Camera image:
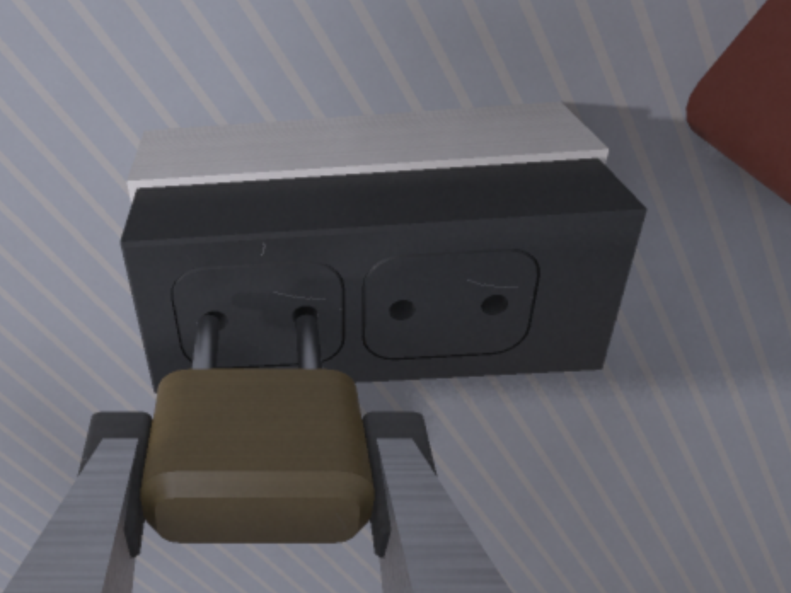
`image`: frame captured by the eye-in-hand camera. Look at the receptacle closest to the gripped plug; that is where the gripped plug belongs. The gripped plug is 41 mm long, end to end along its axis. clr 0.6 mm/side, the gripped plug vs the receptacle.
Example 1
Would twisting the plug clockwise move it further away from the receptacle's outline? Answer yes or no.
Yes
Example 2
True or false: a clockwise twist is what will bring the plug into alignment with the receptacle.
False
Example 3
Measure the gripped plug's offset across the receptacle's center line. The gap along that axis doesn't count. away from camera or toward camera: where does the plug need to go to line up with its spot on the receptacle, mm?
away from camera, 5.7 mm
